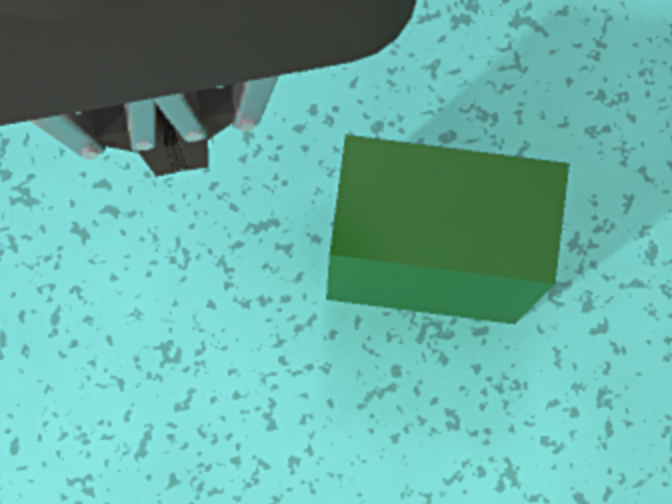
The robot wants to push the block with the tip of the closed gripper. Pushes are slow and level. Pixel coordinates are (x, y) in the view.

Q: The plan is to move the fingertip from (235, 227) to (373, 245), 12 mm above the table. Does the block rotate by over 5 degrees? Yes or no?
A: No
